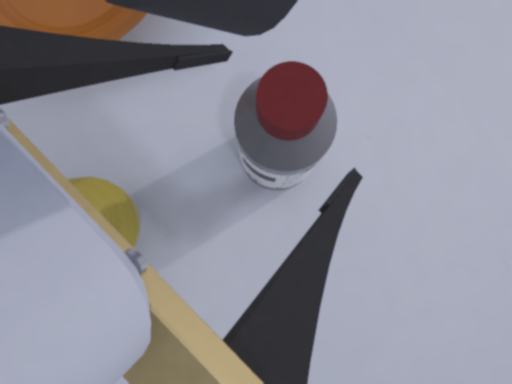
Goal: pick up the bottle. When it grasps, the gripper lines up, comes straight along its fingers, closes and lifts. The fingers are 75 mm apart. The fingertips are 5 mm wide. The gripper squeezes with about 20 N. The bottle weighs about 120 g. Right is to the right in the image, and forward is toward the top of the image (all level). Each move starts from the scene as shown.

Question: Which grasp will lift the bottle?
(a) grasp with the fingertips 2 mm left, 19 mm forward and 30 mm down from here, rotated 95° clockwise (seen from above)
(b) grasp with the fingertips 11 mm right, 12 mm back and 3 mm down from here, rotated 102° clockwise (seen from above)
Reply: (b)

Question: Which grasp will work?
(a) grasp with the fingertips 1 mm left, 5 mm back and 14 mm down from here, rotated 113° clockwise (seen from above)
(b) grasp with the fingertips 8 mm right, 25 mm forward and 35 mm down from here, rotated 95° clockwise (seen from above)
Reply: (a)

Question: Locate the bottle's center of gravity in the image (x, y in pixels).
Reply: (281, 136)

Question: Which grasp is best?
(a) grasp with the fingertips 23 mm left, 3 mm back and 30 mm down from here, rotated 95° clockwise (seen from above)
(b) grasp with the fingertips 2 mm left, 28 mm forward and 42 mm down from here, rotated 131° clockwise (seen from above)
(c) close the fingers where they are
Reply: (c)

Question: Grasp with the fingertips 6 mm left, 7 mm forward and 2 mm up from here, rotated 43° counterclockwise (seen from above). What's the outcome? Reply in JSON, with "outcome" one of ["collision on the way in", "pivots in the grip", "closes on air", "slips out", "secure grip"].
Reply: {"outcome": "secure grip"}

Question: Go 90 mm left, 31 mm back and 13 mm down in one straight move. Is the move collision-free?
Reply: Yes

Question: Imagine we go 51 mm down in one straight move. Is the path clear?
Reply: Yes.
